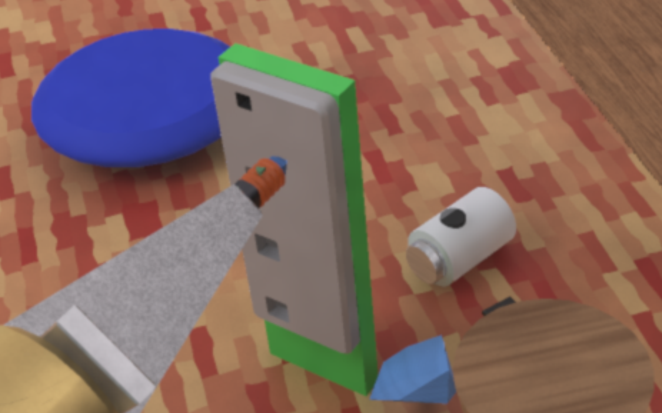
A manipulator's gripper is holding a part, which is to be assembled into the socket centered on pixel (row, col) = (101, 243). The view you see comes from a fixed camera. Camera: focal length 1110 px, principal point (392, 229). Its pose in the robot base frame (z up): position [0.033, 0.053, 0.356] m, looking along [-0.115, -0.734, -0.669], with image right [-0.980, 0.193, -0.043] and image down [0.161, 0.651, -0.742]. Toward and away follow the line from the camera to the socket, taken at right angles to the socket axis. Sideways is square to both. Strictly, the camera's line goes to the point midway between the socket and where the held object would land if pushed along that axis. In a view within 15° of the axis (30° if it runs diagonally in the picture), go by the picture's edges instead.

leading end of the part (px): (282, 162)
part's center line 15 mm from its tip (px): (253, 190)
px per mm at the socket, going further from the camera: 1.8
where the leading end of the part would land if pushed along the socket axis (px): (321, 124)
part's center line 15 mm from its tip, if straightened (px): (253, 189)
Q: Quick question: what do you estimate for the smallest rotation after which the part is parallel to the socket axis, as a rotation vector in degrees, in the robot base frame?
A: [0, 0, 0]
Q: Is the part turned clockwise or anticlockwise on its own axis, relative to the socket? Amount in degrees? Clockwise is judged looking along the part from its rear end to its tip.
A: Unclear from this view: somewhere between 18 degrees clockwise and 16 degrees anticlockwise. I'd look again from closer, or from another side.
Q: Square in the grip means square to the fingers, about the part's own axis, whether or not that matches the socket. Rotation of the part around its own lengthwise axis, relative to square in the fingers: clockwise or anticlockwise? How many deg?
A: Can't tell exactly from this view: probably between 13 degrees anticlockwise and 47 degrees anticlockwise. A closer look or another angle would help.
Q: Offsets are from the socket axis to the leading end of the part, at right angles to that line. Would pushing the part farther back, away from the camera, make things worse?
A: No
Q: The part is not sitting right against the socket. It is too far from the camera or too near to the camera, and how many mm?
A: Too near to the camera, by 22.1 mm.
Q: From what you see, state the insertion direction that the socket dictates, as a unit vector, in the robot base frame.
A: [-0.67, -0.74, 0.00]
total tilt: 0 degrees
